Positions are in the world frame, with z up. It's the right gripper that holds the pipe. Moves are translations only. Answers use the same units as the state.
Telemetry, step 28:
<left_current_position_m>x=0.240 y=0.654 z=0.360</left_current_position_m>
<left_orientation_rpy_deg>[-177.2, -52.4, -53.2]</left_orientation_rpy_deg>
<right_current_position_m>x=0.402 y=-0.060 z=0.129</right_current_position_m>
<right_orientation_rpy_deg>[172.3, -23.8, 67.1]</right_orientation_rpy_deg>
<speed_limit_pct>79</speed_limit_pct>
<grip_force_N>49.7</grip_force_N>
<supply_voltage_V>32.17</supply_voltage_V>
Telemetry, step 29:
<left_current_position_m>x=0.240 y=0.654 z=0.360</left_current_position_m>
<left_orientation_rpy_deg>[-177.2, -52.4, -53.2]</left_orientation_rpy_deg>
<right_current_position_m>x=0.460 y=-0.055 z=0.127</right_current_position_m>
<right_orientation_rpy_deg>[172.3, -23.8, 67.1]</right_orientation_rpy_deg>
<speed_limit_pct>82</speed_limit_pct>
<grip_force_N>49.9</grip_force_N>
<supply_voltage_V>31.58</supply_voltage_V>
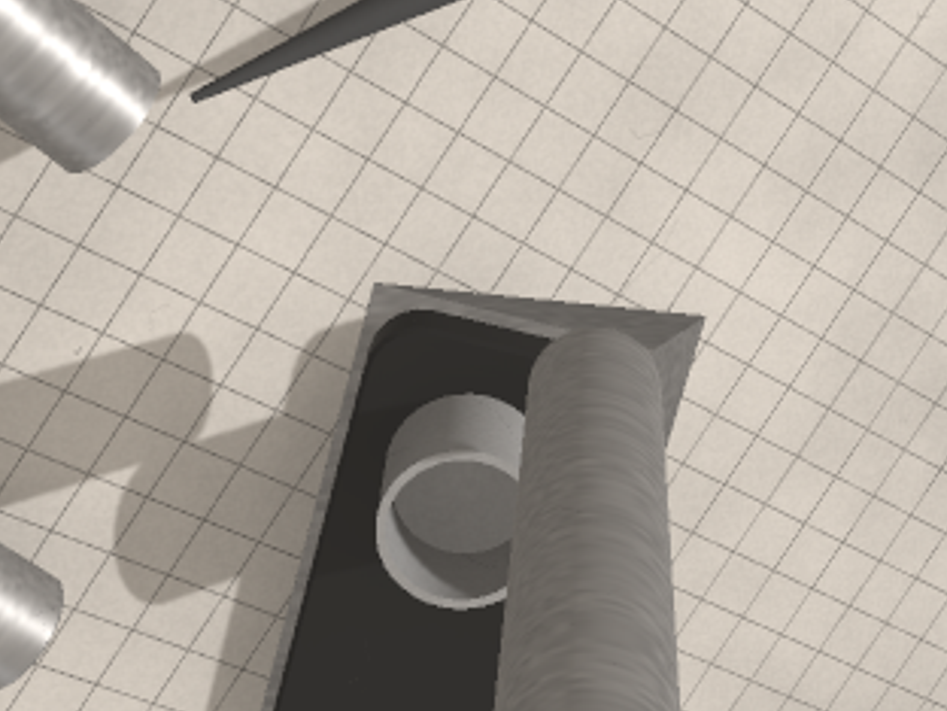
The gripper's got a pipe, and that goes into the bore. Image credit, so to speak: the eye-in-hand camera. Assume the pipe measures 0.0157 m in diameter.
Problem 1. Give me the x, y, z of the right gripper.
x=0.460 y=-0.055 z=0.127
